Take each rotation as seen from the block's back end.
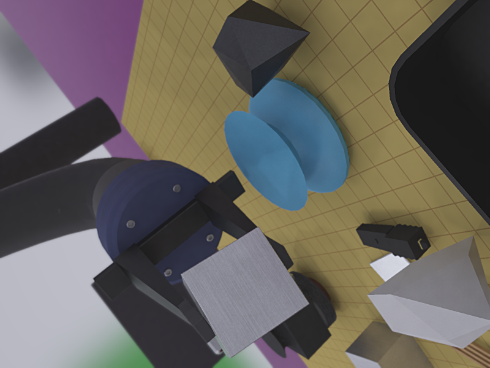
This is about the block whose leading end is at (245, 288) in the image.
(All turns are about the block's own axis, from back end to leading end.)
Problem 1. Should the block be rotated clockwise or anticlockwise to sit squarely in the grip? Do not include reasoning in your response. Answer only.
clockwise
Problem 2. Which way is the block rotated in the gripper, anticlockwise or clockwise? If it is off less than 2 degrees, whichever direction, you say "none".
anticlockwise
